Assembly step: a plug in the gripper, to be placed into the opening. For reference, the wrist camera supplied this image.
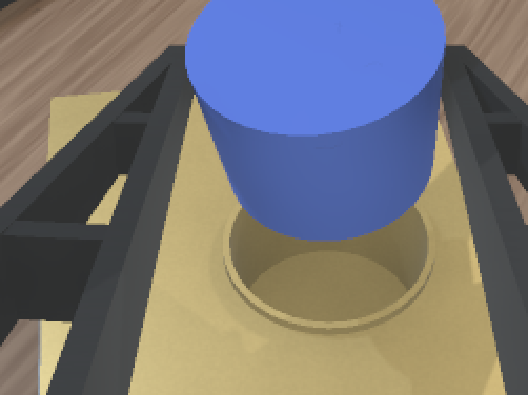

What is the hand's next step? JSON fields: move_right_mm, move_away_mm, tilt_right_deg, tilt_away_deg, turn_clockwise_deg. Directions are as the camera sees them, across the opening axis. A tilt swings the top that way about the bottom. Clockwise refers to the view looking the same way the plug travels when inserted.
{"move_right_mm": -0.1, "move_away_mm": 2.8, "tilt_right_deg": 6, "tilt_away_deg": 3, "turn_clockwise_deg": 0}
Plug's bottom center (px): (330,158)
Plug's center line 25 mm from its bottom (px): (314,38)
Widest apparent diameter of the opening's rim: 198 px
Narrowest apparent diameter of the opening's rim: 153 px
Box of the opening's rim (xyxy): [229, 168, 427, 321]
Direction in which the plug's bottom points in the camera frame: [0.10, 0.78, 0.62]
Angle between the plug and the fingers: 70.6°
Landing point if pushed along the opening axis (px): (329,253)
